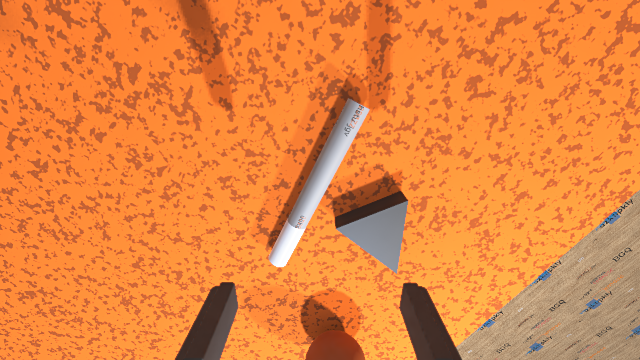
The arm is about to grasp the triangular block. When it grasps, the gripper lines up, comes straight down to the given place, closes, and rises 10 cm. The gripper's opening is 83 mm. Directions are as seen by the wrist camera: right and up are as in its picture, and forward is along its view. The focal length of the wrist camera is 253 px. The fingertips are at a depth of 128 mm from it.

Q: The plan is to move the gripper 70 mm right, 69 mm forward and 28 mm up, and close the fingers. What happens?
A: A finger hits the triangular block on the way in.

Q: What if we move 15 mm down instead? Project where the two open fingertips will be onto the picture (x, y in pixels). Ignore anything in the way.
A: (237, 325) and (400, 325)

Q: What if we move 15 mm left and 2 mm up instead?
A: (207, 290) and (371, 290)
